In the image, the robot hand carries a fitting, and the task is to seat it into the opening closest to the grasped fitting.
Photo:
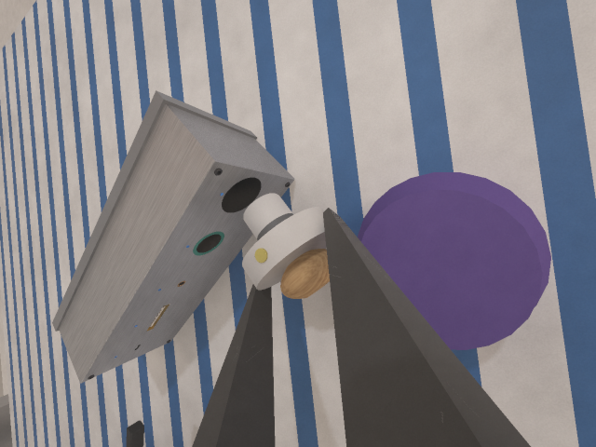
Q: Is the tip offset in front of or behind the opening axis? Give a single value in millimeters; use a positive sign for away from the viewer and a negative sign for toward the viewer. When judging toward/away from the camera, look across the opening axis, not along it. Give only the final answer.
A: 3
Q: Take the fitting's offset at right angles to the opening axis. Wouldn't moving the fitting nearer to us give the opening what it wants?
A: Yes
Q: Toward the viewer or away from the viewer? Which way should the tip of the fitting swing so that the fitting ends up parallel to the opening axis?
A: Away
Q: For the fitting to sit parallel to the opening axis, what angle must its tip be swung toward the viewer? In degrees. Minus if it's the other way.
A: -3
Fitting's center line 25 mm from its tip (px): (284, 238)
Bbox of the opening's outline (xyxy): [221, 177, 261, 212]
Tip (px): (261, 207)
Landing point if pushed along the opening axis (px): (248, 193)
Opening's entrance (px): (242, 195)
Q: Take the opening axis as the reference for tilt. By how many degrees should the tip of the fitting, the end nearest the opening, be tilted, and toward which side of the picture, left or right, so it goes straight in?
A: 5° to the left
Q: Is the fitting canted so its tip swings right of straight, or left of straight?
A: Right
